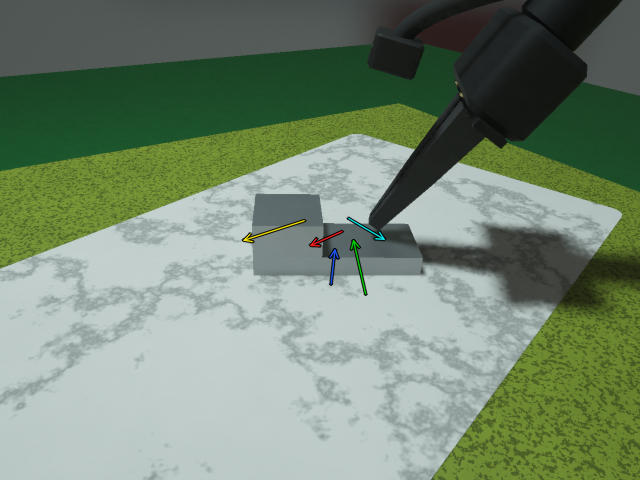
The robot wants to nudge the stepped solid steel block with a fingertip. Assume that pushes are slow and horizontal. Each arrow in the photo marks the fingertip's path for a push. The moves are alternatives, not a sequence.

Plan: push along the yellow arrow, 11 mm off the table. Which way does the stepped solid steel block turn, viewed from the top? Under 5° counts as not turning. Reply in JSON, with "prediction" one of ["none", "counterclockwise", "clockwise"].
{"prediction": "counterclockwise"}

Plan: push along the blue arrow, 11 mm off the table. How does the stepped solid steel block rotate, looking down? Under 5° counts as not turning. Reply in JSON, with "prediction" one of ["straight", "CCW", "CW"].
{"prediction": "CCW"}

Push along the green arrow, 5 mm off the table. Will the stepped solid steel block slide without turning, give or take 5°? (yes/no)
no
